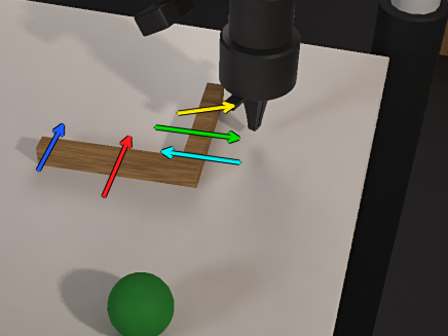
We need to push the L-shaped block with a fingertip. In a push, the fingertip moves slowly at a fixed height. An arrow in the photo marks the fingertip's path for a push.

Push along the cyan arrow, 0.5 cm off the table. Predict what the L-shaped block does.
It slides along with almost no turn.
